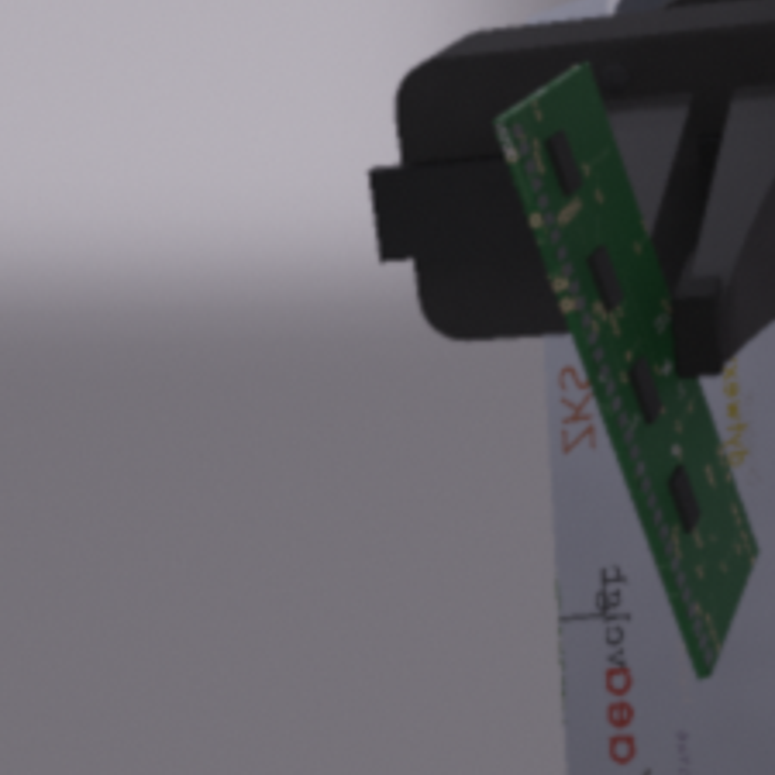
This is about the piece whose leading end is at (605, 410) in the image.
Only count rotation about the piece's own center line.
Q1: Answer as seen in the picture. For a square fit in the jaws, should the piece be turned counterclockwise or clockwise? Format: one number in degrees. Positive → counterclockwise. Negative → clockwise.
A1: -15
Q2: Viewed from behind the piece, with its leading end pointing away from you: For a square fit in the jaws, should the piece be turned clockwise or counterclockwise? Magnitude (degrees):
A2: counterclockwise, 15°
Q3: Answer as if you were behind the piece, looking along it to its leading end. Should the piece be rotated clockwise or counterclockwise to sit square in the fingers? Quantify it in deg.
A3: counterclockwise, 15°
